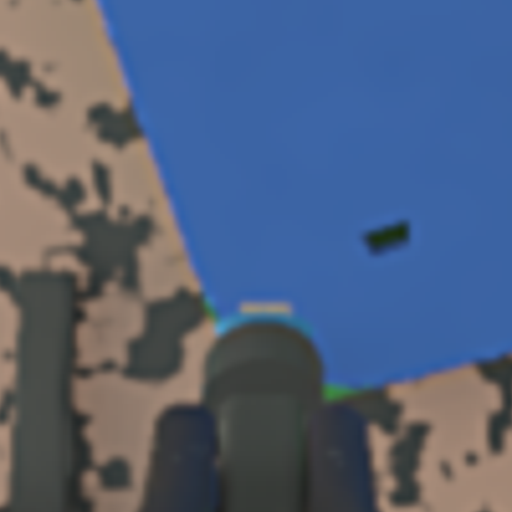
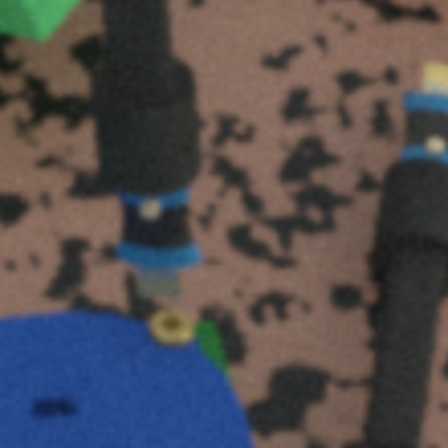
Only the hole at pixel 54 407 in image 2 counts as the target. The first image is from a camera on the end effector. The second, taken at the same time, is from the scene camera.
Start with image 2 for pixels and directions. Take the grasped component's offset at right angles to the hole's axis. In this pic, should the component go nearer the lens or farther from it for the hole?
Nearer
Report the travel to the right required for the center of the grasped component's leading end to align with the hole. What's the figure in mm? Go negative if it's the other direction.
-10.9
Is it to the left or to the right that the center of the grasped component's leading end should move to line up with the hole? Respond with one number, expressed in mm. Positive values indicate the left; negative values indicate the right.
10.9
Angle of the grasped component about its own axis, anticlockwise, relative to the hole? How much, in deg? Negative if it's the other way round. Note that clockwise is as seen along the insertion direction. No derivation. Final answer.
-20
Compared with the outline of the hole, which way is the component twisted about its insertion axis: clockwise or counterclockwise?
It's twisted clockwise.
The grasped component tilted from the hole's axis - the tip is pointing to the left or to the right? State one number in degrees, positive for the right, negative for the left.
6
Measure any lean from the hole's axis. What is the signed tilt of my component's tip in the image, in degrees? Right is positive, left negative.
6°
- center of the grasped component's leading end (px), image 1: (265, 315)
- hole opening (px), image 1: (387, 239)
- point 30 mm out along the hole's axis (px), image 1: (366, 332)
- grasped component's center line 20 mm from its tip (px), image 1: (263, 382)
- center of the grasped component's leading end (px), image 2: (162, 290)
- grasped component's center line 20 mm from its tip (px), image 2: (148, 143)
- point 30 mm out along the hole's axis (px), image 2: (59, 195)
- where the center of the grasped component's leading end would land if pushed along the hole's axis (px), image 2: (155, 398)
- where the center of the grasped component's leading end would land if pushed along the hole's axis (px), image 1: (283, 269)
